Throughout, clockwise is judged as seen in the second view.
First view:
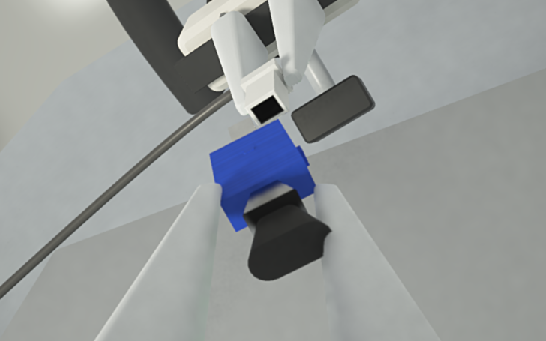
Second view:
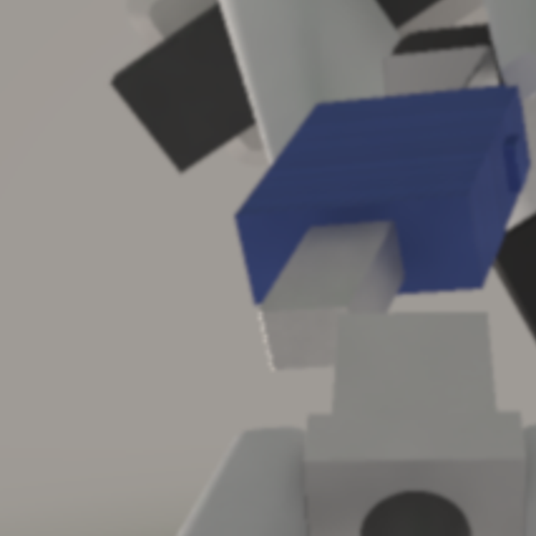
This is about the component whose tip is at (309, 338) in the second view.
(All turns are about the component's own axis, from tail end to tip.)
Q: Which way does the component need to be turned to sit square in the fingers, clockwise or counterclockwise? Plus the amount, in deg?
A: 25 degrees counterclockwise
